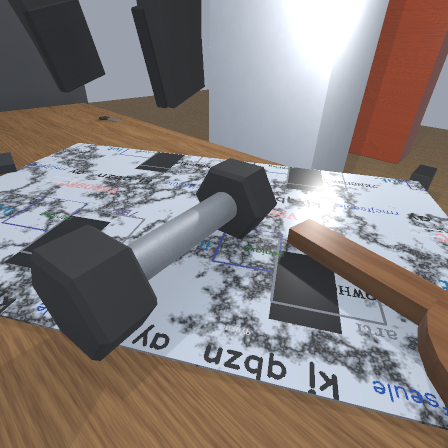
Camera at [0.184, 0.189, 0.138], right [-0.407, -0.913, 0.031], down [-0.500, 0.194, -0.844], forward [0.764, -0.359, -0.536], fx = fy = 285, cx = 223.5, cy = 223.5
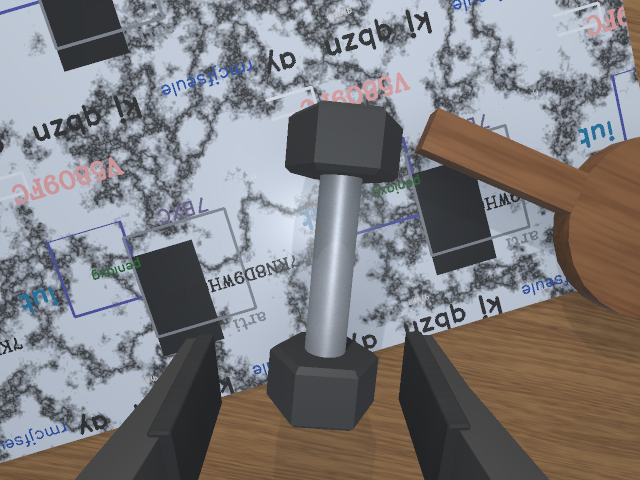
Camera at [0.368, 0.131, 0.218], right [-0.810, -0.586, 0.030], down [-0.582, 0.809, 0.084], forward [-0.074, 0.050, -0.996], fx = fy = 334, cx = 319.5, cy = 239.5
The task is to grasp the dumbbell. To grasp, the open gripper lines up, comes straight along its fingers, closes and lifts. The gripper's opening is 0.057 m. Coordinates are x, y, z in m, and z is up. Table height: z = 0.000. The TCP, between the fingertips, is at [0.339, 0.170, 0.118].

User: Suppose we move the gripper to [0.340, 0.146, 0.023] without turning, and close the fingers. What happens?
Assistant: It's held firmly, and lifts cleanly.
